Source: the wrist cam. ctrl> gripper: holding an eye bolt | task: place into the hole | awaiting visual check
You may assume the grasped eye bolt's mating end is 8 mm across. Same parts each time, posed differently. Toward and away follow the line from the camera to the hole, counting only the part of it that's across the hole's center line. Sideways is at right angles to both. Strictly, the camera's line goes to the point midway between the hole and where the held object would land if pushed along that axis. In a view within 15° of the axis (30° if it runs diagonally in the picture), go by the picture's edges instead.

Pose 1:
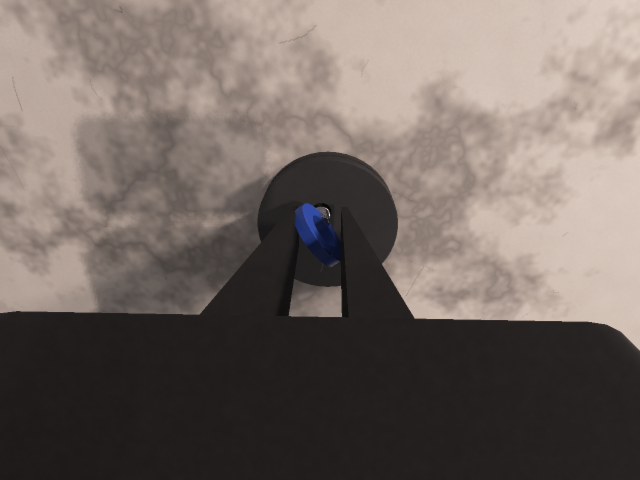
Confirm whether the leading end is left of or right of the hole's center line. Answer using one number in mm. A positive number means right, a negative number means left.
0

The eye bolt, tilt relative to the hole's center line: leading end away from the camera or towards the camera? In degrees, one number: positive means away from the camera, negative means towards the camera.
0

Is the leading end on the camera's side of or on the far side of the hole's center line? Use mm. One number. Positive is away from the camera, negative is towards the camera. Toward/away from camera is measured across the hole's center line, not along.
0
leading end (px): [321, 214]
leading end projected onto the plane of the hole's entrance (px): [321, 212]
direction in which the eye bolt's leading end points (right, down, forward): [0.02, -0.45, 0.89]

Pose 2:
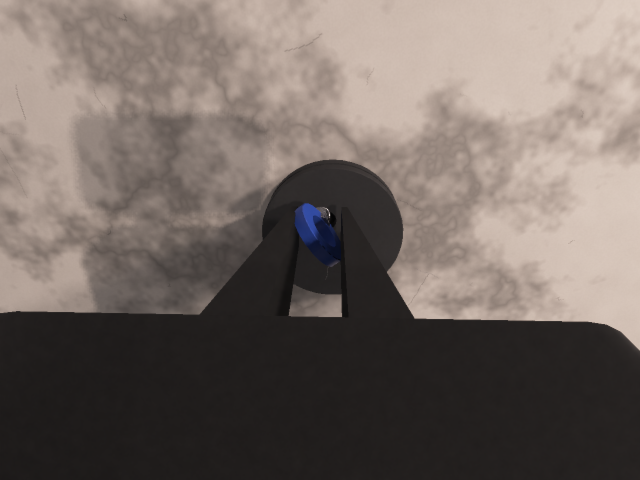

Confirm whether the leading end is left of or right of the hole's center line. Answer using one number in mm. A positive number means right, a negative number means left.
-2

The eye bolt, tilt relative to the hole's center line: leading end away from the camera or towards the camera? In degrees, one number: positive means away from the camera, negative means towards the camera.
0

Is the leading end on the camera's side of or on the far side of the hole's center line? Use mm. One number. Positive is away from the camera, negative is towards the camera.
-3
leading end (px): [321, 214]
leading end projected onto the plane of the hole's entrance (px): [321, 214]
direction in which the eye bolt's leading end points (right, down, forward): [0.02, -0.45, 0.89]

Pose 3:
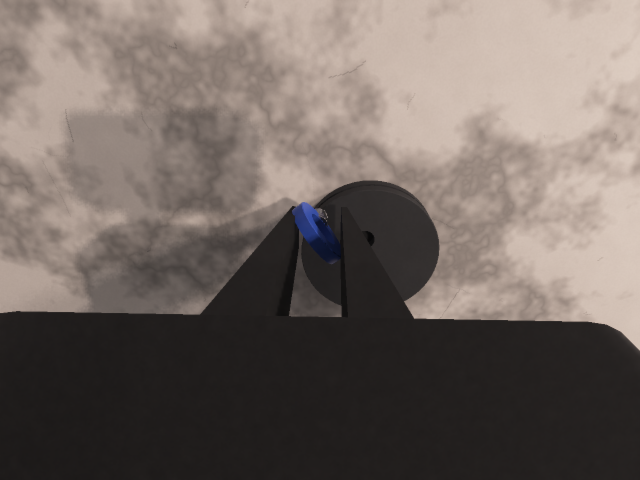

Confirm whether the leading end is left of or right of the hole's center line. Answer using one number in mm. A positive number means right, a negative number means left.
-20

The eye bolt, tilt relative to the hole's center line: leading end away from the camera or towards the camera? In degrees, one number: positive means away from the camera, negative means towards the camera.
5

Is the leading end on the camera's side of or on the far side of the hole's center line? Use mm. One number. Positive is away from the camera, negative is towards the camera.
-12
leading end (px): [318, 216]
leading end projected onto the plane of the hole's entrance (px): [318, 216]
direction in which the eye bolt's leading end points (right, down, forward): [-0.03, -0.37, 0.93]

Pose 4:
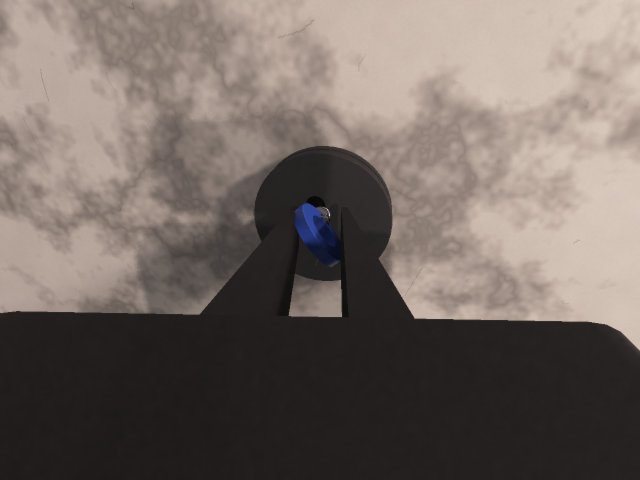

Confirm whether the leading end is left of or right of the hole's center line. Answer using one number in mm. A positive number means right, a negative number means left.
4

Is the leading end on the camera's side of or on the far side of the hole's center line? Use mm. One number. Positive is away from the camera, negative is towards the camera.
1
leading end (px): [321, 214]
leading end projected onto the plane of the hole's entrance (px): [322, 210]
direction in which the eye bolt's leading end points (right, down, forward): [0.02, -0.45, 0.89]

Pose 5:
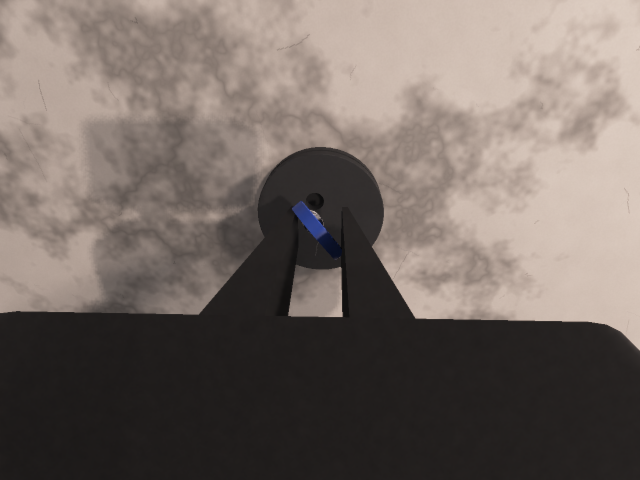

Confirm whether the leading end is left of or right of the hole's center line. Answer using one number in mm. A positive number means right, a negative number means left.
-1

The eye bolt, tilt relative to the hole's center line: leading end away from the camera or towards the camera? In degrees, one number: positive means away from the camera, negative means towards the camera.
13

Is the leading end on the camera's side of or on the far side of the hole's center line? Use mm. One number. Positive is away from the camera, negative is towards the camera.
-1
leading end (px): [309, 219]
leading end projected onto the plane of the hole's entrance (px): [312, 199]
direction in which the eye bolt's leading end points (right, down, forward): [-0.21, -0.27, 0.94]

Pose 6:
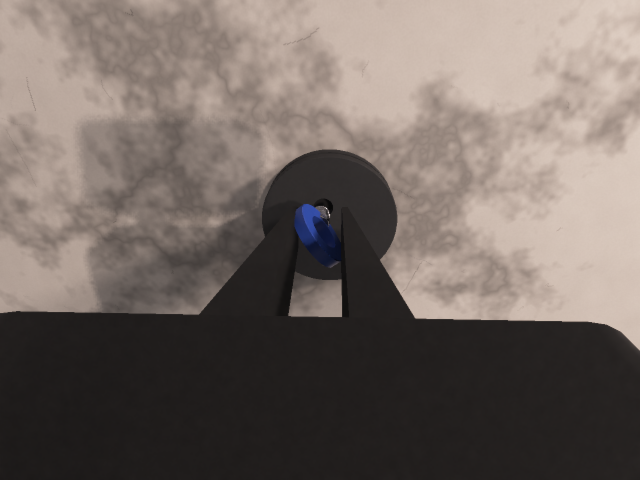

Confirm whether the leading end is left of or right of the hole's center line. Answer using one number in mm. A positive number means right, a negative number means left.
-1

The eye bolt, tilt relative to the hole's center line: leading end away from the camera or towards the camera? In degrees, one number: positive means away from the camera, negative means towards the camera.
-2

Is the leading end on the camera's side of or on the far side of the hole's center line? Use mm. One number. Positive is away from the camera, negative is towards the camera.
-1
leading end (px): [320, 213]
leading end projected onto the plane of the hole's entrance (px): [321, 205]
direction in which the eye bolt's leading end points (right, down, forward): [0.01, -0.48, 0.88]

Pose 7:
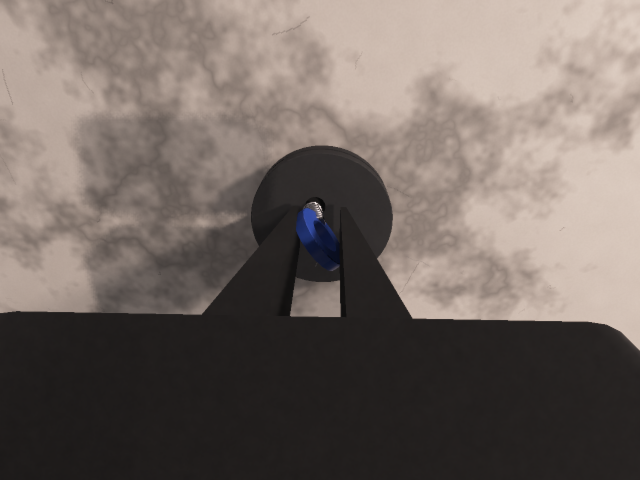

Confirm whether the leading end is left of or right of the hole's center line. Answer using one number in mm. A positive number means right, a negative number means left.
-1

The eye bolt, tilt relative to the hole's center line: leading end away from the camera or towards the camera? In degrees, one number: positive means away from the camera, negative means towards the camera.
-14
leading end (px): [311, 209]
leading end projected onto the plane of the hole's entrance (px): [312, 206]
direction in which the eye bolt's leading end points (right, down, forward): [-0.20, -0.66, 0.73]

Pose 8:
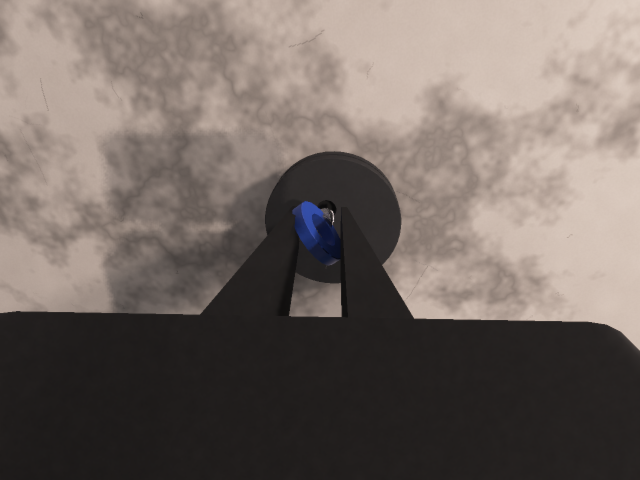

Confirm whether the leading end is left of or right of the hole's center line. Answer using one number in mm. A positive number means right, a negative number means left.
0

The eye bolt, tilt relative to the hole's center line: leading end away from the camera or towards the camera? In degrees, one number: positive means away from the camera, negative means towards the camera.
2

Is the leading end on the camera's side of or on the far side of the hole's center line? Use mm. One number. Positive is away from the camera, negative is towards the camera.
0
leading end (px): [325, 216]
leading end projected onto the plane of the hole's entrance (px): [326, 209]
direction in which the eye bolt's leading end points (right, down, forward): [0.14, -0.37, 0.92]
